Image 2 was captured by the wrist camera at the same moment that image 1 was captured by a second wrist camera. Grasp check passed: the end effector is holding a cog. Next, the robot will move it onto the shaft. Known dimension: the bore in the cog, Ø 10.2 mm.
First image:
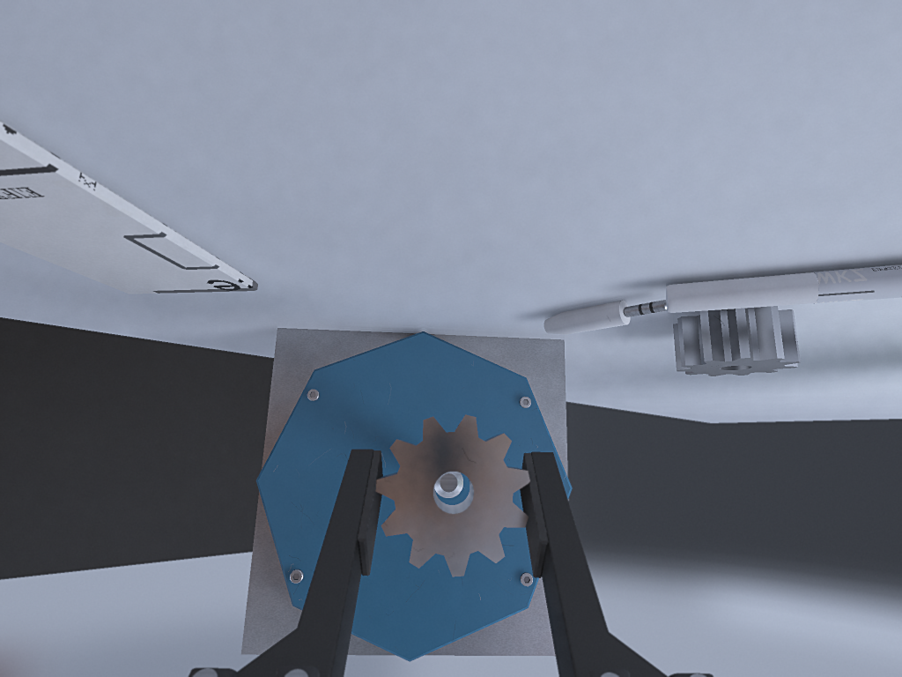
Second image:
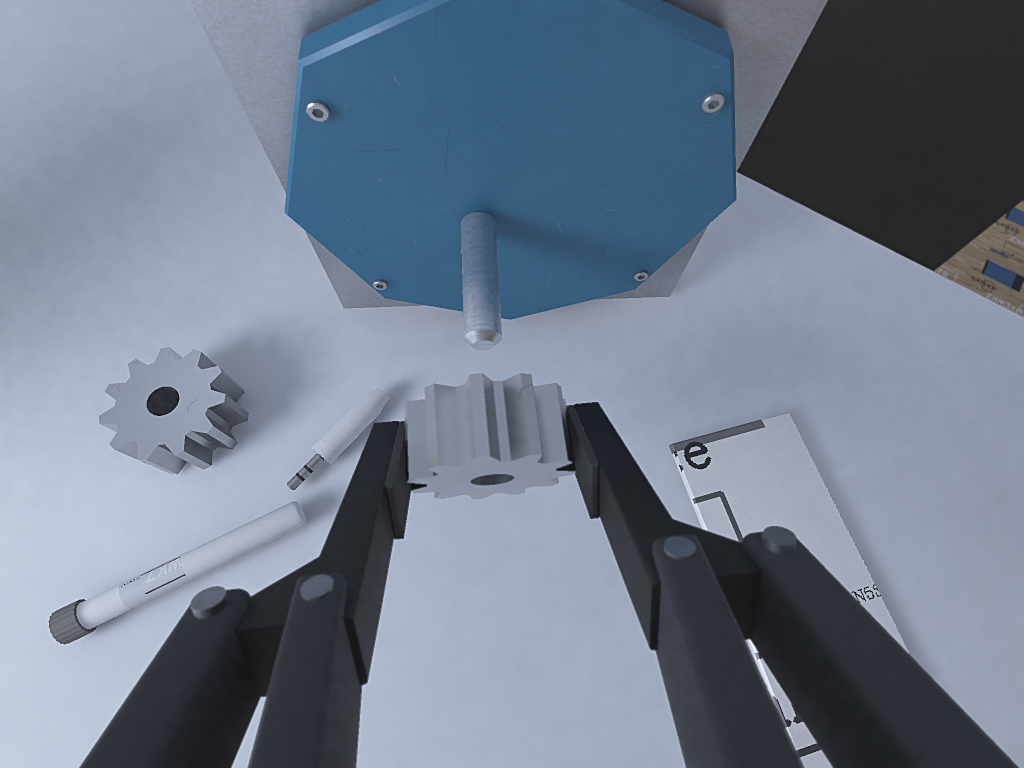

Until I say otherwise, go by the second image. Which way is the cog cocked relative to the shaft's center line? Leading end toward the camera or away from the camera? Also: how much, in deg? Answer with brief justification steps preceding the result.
Leading end at (485, 406)
10 mm back along its center line: (489, 445)
If it were straight, that would be at (487, 446)
The difference has a component of 0.1 px toward the camera
At about 1.22 px/mm, that's 0.1 / 1.22 = 0.1 mm
Its back end leans asin(0.1 / 10) = 1° that way, so its leading end points away from the camera
Final answer: 1° away
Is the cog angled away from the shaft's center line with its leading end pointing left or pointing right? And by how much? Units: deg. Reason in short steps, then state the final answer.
Leading end at (485, 406)
10 mm back along its center line: (489, 445)
If it were straight, that would be at (487, 446)
The difference has a component of 2.1 px right
At about 4.26 px/mm, that's 2.1 / 4.26 = 0.5 mm
Its back end leans asin(0.5 / 10) = 3° that way, so its leading end points left
Final answer: 3° left
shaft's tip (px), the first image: (448, 482)
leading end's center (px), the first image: (452, 486)
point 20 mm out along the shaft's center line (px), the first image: (453, 487)
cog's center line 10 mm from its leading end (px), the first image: (452, 489)
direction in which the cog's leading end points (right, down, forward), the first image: [-0.01, 0.22, 0.98]
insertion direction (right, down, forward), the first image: [-0.06, 0.22, 0.97]
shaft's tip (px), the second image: (483, 345)
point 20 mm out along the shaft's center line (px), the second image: (486, 419)
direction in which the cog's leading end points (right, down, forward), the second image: [-0.10, -0.91, 0.40]
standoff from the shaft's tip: 16.6 mm
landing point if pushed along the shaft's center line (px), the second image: (483, 345)
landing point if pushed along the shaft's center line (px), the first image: (448, 482)
